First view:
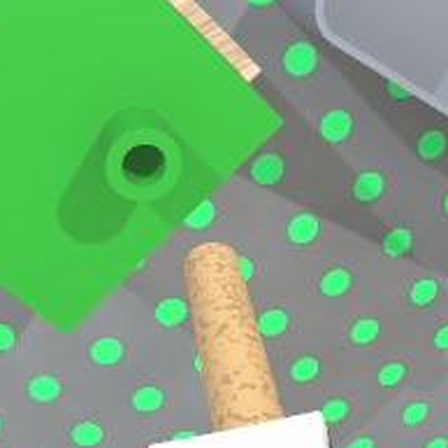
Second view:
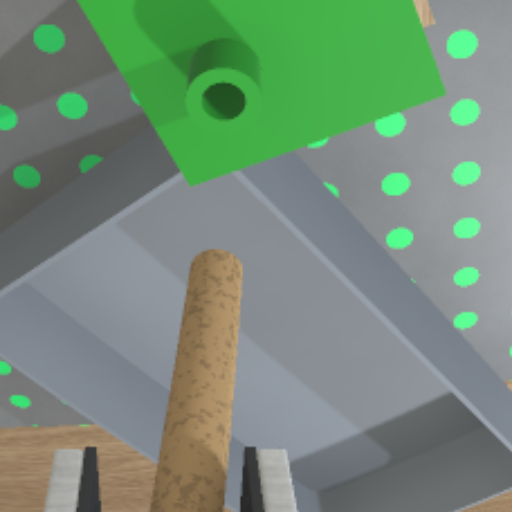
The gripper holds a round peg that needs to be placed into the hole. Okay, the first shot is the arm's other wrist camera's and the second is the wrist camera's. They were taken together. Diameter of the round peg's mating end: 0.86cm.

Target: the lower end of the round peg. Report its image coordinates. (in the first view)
[211, 266]
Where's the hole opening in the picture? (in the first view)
[144, 165]
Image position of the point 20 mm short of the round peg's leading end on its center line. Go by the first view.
[230, 346]
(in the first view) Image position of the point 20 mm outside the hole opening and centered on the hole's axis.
[160, 206]
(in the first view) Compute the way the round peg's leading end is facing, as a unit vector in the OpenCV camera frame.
[-0.18, -0.38, 0.91]
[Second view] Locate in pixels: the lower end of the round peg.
[216, 270]
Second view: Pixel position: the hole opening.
[223, 101]
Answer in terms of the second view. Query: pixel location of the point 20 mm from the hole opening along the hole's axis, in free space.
[220, 157]
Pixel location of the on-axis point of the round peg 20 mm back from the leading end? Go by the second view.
[206, 353]
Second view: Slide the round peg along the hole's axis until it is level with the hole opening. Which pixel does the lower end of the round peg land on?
[225, 117]
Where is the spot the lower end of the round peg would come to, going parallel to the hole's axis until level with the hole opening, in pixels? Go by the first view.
[161, 157]
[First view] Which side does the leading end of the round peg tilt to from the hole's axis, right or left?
Right
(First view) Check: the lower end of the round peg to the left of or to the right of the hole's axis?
Right
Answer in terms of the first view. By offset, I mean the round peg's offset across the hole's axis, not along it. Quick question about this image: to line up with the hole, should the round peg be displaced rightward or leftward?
It should be displaced leftward.
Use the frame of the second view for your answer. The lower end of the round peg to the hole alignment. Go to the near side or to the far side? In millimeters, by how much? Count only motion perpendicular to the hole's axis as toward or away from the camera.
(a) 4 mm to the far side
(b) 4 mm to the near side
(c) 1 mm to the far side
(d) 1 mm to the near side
b
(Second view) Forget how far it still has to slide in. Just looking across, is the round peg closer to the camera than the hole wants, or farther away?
farther away
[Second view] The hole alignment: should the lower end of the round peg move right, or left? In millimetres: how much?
0 mm
